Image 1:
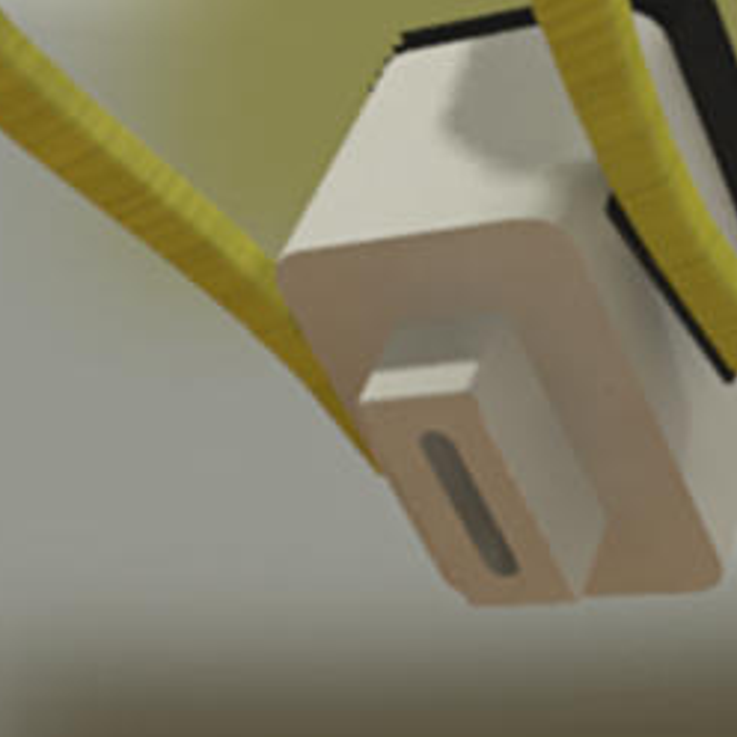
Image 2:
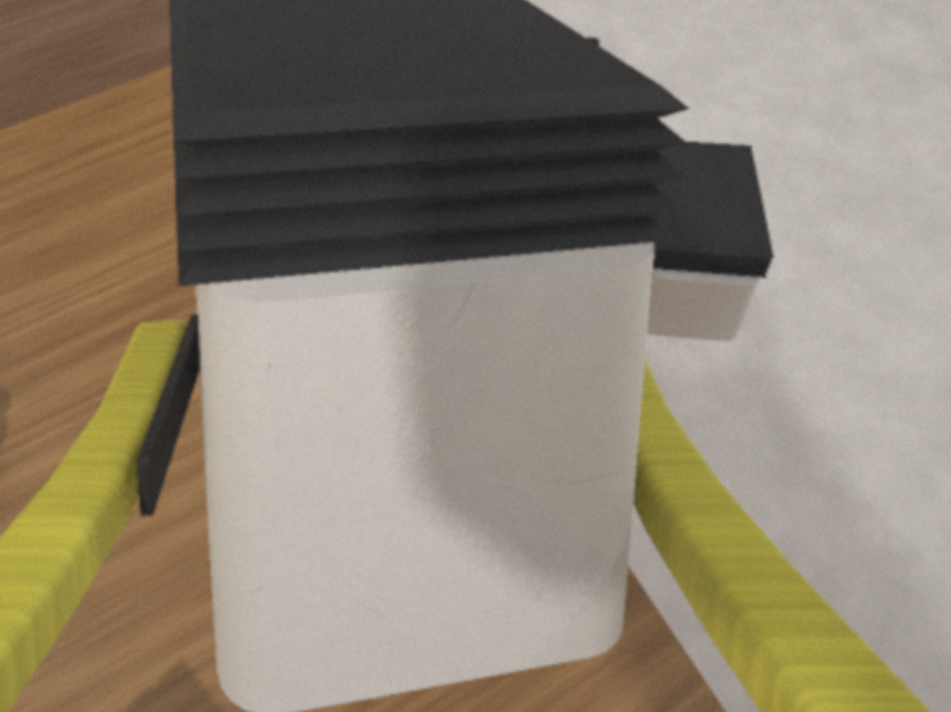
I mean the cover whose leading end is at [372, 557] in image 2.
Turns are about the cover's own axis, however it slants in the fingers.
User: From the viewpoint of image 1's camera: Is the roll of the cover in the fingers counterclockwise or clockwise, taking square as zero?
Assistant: Clockwise

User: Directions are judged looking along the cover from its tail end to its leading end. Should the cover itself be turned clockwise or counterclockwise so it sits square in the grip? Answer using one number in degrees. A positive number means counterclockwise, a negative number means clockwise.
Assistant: -12
